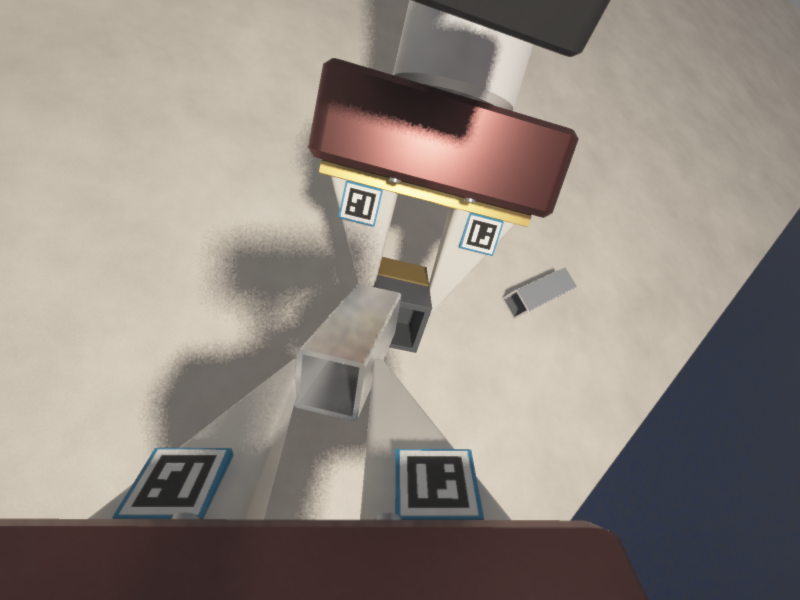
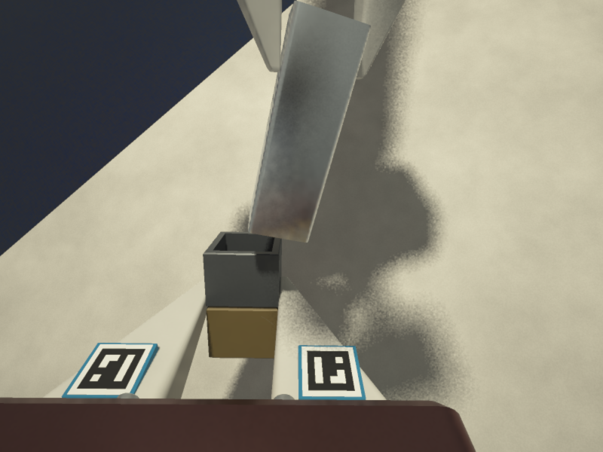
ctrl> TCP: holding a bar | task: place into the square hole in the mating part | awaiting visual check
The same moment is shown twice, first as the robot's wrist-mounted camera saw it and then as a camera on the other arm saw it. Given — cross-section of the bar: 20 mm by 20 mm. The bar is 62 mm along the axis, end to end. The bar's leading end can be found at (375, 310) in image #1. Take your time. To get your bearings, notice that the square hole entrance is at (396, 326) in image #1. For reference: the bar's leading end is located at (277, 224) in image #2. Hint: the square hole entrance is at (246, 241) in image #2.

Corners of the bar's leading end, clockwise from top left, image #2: (250, 208), (301, 218), (308, 243), (247, 232)
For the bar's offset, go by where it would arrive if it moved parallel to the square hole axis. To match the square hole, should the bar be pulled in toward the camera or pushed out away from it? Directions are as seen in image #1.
Pushed out
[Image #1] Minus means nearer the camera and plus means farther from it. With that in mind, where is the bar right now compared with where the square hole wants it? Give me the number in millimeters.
-15.3 mm
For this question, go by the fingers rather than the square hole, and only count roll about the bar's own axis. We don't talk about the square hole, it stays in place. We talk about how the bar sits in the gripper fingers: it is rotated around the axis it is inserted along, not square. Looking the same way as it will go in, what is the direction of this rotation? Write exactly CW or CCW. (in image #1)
CW
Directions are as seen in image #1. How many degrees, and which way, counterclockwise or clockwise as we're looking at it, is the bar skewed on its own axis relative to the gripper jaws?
9 degrees clockwise
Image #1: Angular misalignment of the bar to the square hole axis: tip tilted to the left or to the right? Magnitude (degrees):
Right, 10°
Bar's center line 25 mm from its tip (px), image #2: (294, 154)
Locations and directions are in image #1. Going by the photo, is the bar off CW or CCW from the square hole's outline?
It's off 6° CCW.
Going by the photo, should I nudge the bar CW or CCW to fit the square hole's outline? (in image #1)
Nudge it 6° CW.
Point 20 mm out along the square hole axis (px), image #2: (245, 191)
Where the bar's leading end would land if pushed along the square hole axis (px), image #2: (277, 254)
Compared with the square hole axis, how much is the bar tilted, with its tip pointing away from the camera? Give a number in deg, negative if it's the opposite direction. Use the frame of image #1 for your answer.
11
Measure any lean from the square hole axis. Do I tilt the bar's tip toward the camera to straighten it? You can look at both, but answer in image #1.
Yes.
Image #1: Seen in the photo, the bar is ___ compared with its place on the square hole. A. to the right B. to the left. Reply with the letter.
B
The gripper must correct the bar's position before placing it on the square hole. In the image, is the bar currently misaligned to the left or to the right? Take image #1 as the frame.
To the left
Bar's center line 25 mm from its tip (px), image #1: (360, 333)
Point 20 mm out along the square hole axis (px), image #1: (396, 352)
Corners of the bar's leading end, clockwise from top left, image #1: (355, 283), (401, 293), (394, 335), (350, 325)
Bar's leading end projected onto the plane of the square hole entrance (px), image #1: (376, 297)
